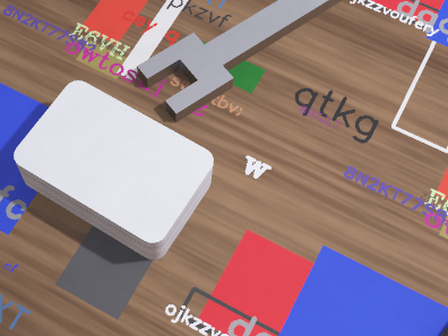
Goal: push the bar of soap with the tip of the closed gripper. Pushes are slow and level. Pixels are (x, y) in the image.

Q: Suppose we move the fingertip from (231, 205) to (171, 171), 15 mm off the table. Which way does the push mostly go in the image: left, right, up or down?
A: left

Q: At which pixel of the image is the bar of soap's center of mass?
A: (115, 168)

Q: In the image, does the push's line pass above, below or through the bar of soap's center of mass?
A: Above it

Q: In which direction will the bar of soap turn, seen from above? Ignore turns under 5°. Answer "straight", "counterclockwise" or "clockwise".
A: counterclockwise
